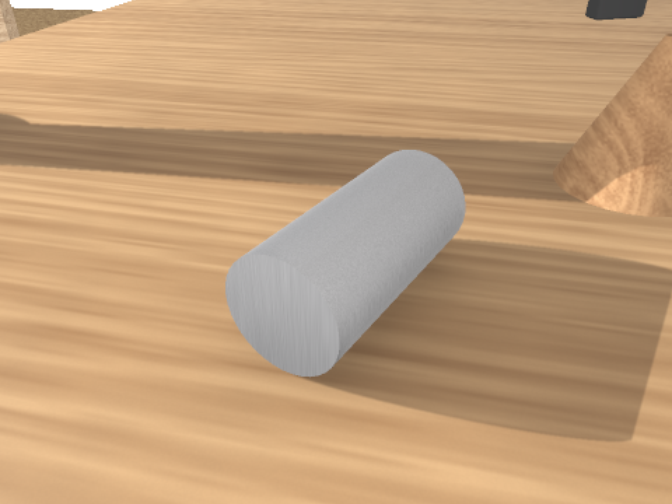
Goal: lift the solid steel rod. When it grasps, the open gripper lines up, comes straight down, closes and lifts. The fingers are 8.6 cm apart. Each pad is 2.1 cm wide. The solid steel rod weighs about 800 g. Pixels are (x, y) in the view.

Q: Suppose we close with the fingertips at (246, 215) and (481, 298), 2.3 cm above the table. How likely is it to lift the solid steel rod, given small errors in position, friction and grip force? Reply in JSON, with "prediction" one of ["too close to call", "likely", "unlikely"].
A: {"prediction": "too close to call"}
